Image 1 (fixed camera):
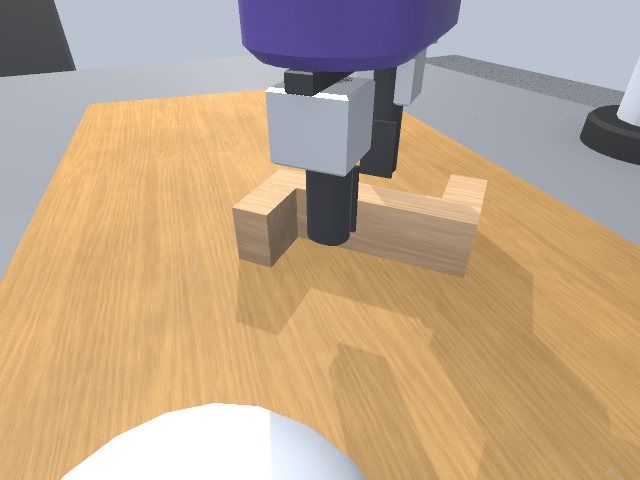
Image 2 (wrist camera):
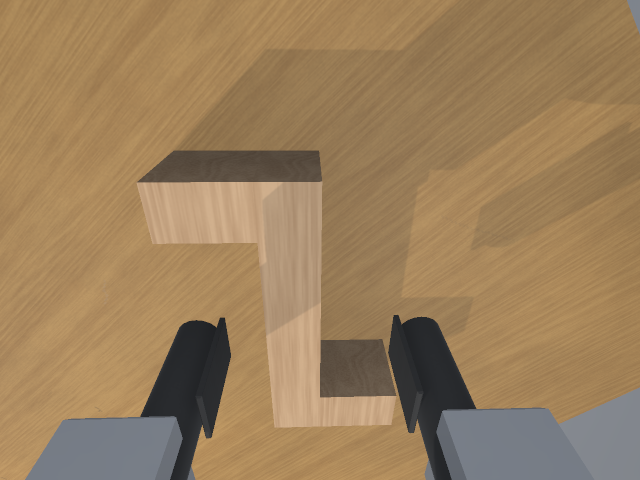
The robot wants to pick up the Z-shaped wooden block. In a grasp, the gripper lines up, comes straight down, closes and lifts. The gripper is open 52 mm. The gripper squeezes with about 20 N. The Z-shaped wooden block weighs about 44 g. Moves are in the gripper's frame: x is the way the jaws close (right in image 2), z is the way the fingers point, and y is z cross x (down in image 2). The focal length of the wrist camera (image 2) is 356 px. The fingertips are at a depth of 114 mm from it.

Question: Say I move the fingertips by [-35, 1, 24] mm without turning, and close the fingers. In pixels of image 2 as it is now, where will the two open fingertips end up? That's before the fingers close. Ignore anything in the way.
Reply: [147, 293] and [286, 291]

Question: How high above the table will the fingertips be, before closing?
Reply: 3 mm

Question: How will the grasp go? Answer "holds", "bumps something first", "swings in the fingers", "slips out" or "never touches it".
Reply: bumps something first

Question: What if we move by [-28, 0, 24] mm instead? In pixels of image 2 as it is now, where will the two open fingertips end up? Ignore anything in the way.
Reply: [165, 290] and [304, 288]

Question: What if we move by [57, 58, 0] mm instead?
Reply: [388, 439] and [514, 435]

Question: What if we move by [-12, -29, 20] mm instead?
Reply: [194, 226] and [352, 225]
